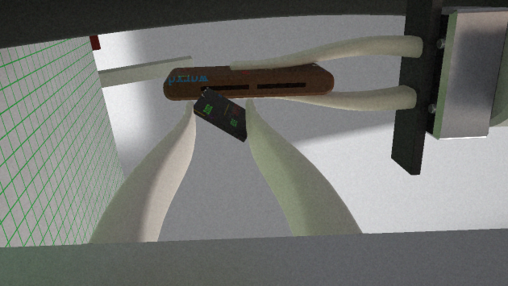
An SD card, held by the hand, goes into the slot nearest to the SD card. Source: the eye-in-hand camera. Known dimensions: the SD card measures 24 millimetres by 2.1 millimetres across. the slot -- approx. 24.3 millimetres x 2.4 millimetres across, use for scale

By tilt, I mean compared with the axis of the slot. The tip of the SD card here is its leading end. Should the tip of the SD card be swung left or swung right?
It should be swung left.
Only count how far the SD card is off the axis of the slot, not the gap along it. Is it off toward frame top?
No
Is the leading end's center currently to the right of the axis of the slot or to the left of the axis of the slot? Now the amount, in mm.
1.4 mm right
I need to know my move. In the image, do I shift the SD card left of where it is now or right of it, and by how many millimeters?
Left of it, 1.4 mm
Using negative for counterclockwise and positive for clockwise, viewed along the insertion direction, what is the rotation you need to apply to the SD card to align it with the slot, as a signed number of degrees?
-32°
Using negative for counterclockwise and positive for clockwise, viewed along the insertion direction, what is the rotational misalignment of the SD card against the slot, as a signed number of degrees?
+32°
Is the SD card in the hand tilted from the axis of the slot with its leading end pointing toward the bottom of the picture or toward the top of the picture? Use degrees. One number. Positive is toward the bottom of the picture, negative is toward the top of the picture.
-1
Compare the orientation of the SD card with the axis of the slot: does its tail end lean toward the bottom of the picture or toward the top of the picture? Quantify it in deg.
1° down
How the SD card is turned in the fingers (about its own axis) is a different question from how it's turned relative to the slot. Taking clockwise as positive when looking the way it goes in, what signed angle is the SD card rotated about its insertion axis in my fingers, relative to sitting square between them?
31°
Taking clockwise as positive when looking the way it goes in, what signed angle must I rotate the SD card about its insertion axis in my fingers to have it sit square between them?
-31°
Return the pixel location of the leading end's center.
(228,101)
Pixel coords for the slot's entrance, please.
(224,87)
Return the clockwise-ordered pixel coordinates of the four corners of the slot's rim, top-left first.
(200,86), (249,84), (249,89), (200,91)
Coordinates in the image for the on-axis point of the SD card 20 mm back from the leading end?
(222,115)
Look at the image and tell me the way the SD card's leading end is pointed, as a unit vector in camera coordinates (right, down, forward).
[0.15, -0.30, 0.94]
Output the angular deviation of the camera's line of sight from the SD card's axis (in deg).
18
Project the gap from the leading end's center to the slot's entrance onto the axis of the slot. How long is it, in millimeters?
Can't tell exactly when looking along the axis: roughly 7 to 27 mm. A look from the side would settle it.
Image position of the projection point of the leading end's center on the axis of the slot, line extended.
(225,95)
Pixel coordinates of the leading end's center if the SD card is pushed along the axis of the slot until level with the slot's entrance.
(227,94)
